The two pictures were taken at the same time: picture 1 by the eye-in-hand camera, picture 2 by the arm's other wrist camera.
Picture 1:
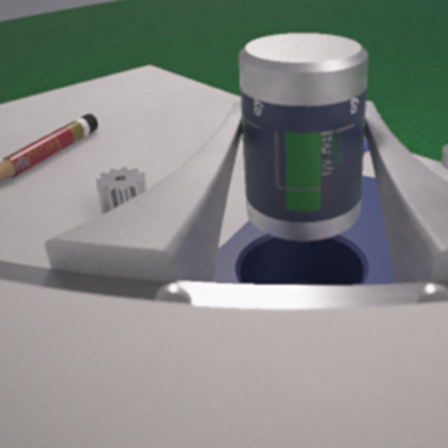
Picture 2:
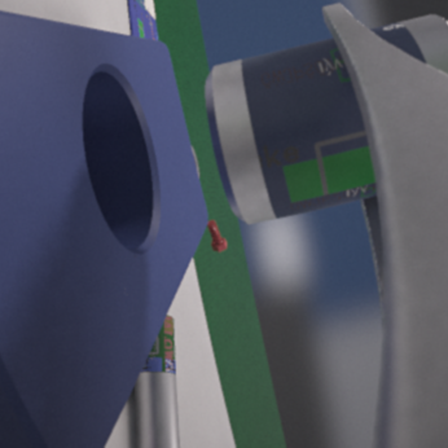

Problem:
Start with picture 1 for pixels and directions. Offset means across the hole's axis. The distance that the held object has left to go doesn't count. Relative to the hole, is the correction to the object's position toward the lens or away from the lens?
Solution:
Away from the lens
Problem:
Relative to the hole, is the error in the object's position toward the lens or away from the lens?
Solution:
Toward the lens
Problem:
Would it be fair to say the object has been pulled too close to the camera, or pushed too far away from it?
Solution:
pulled
